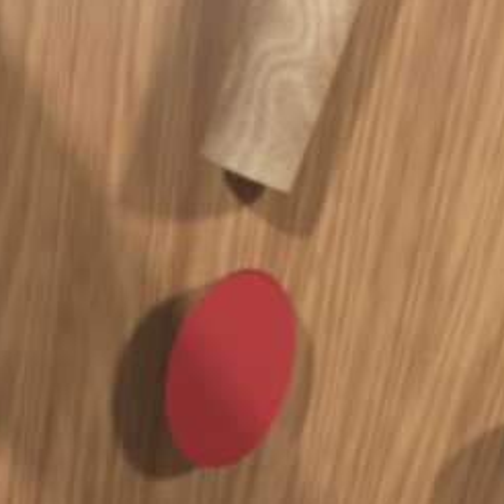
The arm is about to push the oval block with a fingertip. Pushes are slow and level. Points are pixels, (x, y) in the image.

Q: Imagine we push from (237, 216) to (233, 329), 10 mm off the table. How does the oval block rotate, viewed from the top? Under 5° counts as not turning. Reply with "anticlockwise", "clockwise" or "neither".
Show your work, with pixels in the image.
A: In the image, it goes mostly down.
The center of mass is at (231, 369).
The push's line passes through the center of mass.
Pushing down, through the center of mass, slides it with almost no turn.
Answer: neither
